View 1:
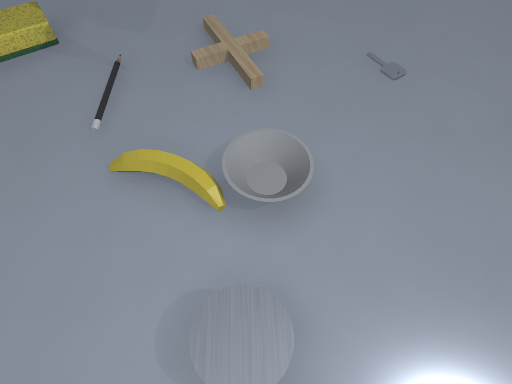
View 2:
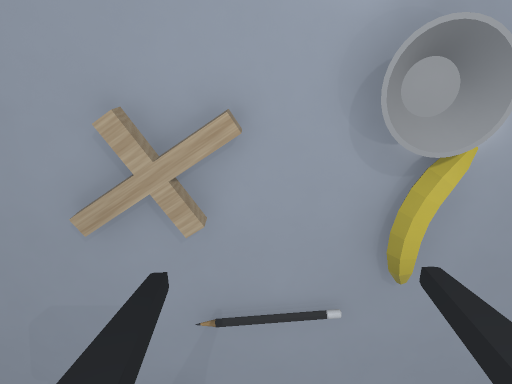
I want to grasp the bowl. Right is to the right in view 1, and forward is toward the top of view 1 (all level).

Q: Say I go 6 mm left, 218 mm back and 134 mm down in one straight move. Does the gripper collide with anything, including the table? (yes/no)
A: yes
